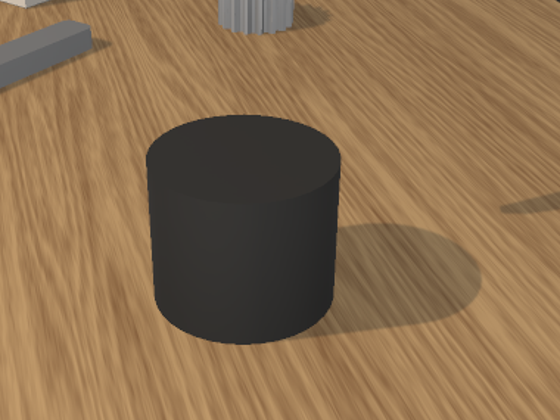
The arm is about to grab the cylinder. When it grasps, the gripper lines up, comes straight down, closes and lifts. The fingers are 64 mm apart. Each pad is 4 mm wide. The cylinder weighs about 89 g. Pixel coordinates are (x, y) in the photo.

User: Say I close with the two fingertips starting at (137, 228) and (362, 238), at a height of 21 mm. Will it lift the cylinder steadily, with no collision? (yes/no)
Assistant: yes
